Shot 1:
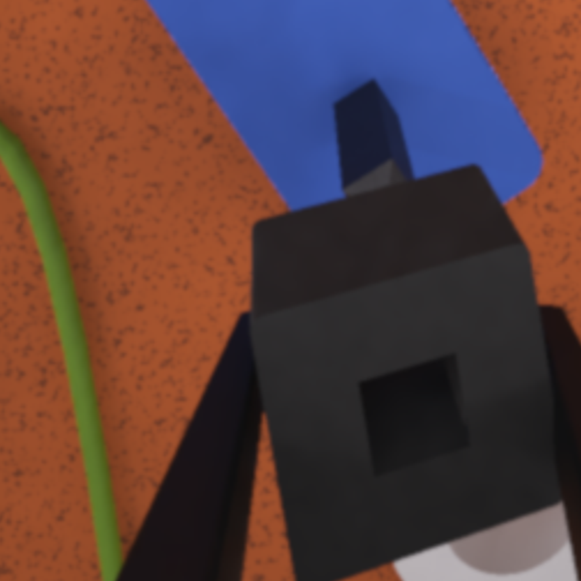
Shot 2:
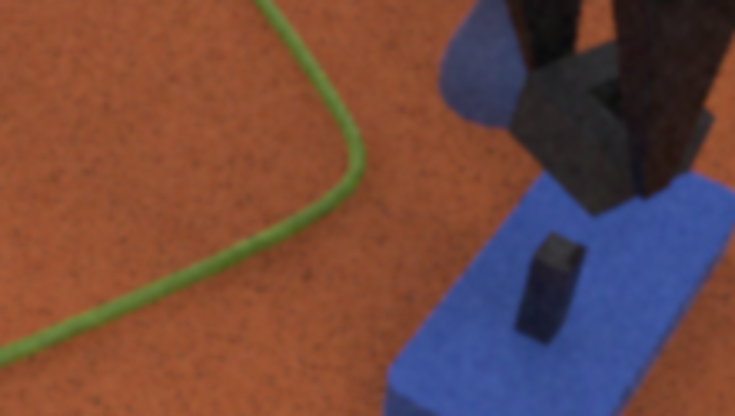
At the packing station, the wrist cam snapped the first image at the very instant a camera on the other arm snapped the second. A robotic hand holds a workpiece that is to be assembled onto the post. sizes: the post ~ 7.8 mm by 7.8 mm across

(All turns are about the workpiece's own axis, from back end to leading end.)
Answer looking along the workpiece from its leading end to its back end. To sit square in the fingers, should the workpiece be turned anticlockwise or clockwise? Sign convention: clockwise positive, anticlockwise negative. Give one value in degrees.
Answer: -7.5
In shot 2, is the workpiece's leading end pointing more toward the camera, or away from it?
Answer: Away
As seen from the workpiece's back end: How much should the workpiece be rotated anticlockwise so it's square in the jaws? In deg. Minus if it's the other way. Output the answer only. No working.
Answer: -7.5
